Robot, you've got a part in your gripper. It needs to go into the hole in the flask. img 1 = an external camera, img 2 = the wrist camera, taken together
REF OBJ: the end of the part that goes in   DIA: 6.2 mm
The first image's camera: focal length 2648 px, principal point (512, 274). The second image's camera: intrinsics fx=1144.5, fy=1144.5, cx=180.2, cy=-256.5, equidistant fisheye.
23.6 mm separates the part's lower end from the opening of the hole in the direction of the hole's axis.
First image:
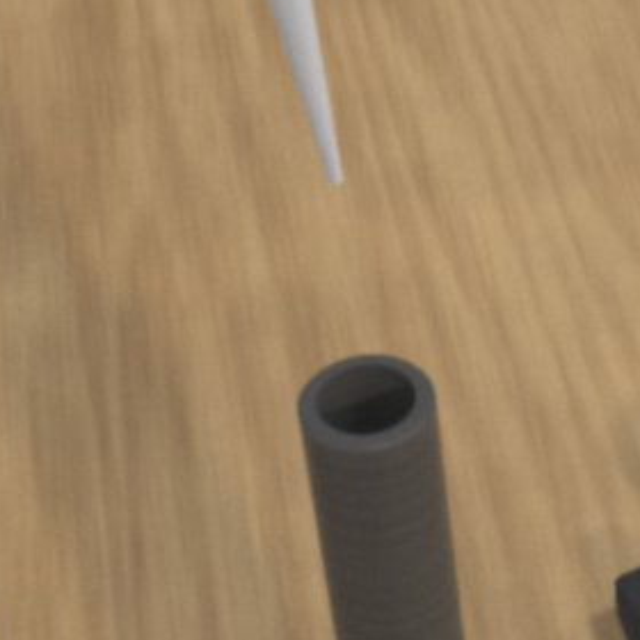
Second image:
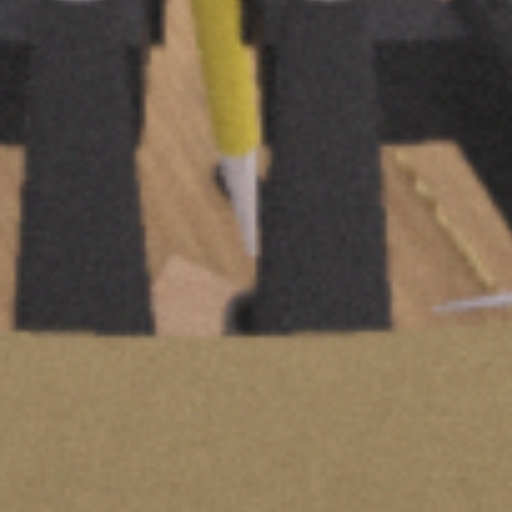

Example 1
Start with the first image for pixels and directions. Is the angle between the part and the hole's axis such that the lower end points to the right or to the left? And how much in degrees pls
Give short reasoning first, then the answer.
Lower end at (336, 179)
10 mm back along its center line: (314, 92)
If it were straight, that would be at (323, 93)
The difference has a component of 9.4 px to the left
At about 11.25 px/mm, that's 9.4 / 11.25 = 0.8 mm
Its top leans asin(0.8 / 10) = 5° that way, so its lower end points to the right
So: 5° right
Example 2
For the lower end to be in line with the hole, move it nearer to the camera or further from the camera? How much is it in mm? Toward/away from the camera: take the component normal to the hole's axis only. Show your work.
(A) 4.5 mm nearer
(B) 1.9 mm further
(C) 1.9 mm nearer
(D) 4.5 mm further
The first image: lower end at (336, 179), hole at (366, 399)
The second image: lower end at (252, 253), hole at (256, 316)
Let g be the gap along the axis, d the offset away from the first image's camera, and s the offset to the right in the first image
s ≈ 0.1 mm
In the first image it looks 20.2 mm out along the axis: 0.72 g + 0.69 d = 20.2
In the second image it looks -2.2 mm across the axis (right is positive): -0.51 d + 0.86 s = -2.2
Solving: g = 23.8 mm, d = 4.5 mm
So: A
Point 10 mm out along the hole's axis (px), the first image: (355, 322)
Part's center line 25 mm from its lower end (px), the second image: (244, 197)
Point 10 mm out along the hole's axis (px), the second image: (258, 300)
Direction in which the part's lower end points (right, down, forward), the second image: [0.11, 0.74, 0.66]
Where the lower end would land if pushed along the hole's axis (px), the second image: (247, 297)
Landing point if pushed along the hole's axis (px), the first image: (362, 367)
